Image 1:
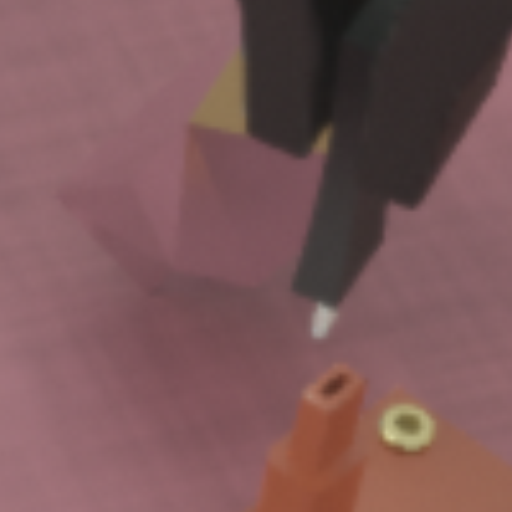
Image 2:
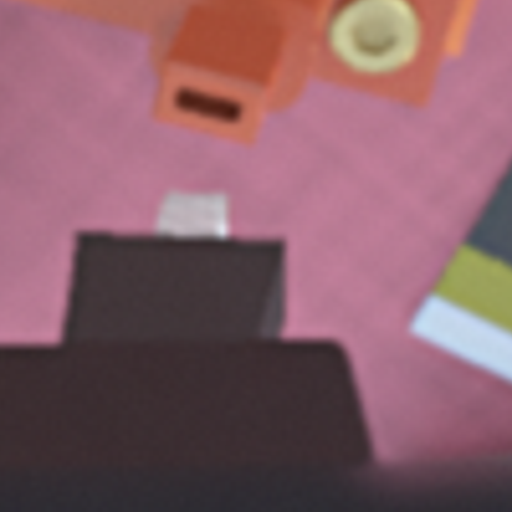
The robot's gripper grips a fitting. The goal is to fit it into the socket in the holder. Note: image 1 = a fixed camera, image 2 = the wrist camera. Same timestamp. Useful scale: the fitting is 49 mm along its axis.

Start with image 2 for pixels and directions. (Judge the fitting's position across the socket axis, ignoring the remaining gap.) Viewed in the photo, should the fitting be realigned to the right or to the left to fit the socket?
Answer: Left

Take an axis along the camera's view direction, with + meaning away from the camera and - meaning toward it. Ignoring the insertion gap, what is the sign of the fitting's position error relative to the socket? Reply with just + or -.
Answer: +

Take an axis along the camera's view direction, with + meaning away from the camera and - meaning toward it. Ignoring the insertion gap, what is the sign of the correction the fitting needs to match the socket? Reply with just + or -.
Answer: -

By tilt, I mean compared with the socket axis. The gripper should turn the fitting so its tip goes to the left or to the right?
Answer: So the tip goes to the right.

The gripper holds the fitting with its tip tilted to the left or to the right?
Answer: The tip is tilted to the left.

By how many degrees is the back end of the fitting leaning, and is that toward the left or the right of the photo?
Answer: 3°, toward the right.

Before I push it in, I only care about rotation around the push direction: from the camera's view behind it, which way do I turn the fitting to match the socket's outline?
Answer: Clockwise

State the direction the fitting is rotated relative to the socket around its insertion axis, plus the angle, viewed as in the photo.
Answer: counterclockwise, 13°
